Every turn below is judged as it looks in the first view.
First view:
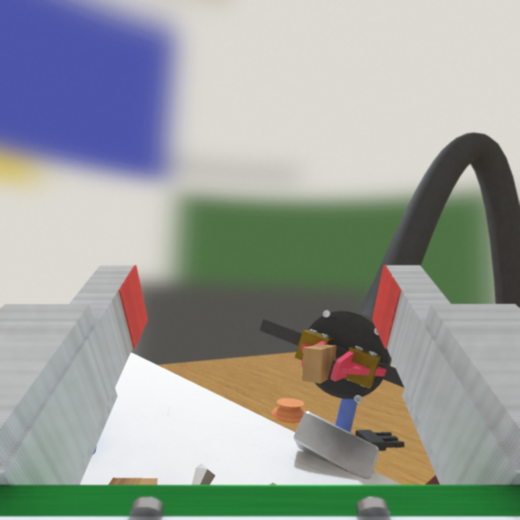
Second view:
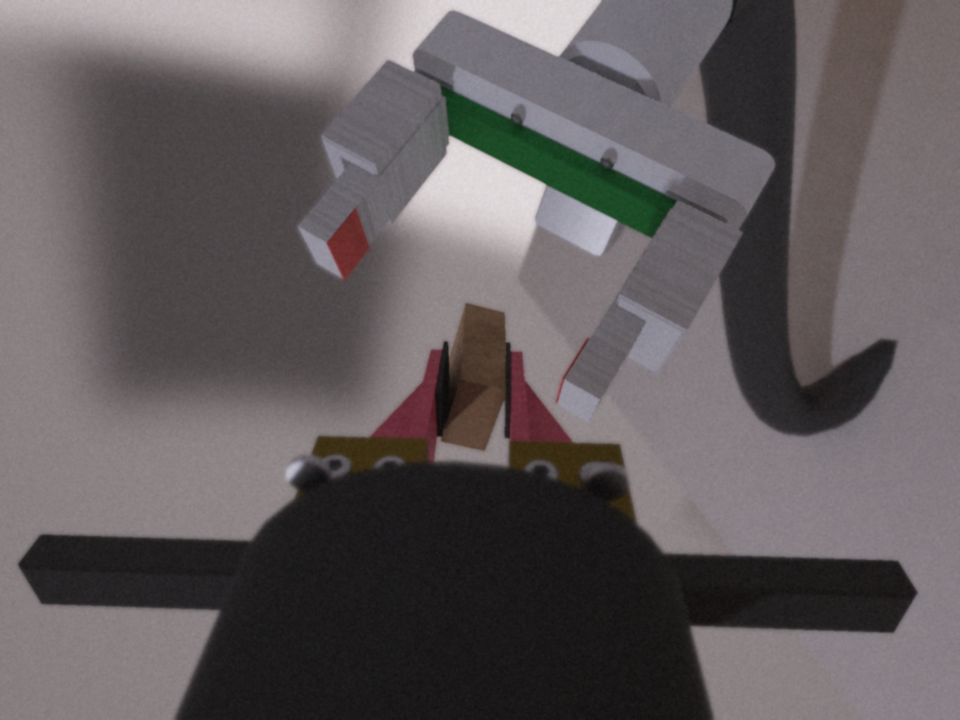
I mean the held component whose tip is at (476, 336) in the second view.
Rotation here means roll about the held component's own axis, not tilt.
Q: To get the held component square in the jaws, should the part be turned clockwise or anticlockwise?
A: clockwise

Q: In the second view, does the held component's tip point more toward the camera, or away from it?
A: away
